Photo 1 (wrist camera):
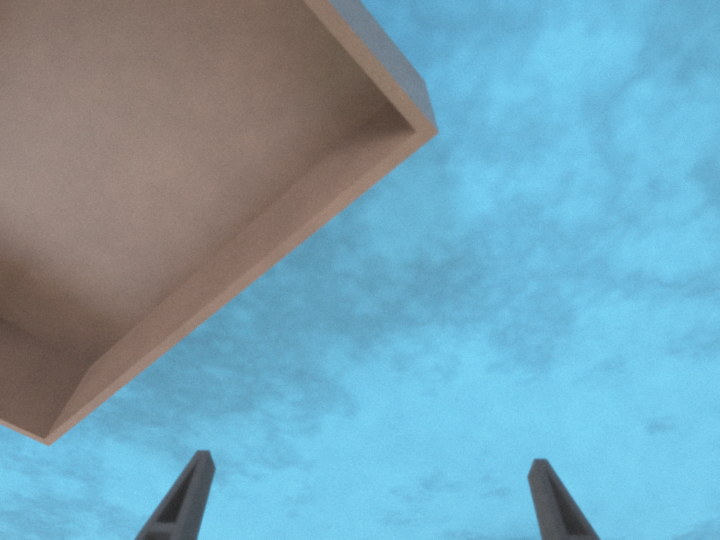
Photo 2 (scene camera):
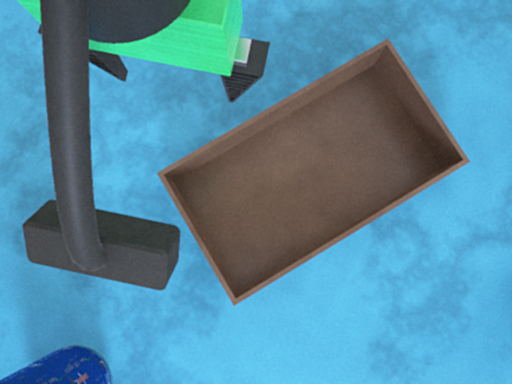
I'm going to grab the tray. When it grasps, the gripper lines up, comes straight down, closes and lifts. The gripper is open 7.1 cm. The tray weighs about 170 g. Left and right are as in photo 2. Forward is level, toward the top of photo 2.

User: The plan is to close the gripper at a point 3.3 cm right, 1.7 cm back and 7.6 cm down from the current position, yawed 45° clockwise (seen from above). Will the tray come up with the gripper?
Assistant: Yes.
